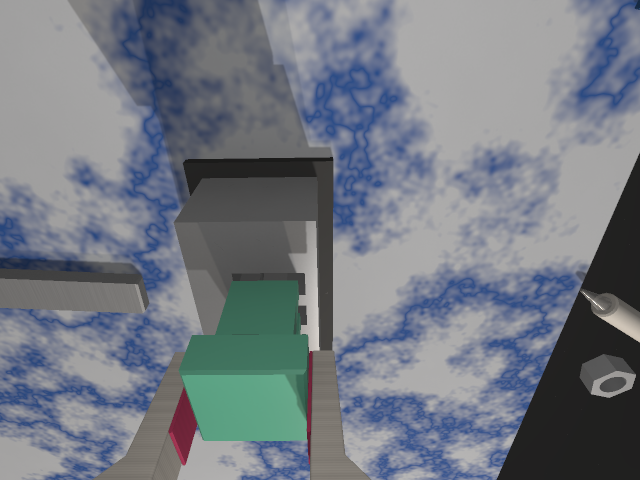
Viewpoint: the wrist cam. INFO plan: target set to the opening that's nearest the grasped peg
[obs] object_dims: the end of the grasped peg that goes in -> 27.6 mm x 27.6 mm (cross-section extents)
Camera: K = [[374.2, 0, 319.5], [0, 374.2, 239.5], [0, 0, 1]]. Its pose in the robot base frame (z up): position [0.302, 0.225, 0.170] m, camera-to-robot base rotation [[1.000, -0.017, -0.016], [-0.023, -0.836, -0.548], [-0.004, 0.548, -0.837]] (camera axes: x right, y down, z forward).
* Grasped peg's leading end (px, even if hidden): (268, 303)
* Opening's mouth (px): (271, 300)
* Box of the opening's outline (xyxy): [233, 272, 306, 325]
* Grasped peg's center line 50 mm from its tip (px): (249, 409)
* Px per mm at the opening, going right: 2.3
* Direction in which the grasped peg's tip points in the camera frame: [0.01, -0.55, 0.83]
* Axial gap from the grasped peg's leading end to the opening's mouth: 1.3 mm
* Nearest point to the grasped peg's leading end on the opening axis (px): (270, 302)
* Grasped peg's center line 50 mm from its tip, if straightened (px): (250, 408)
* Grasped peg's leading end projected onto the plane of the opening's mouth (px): (268, 301)
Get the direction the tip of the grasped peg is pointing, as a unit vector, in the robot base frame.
[0.00, 0.00, -1.00]
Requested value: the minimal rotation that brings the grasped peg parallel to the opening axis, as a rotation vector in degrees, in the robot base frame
[0, 0, 0]
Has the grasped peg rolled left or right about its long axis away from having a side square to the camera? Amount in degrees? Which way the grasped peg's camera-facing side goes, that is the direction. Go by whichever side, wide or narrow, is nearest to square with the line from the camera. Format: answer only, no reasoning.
Left, 13 degrees
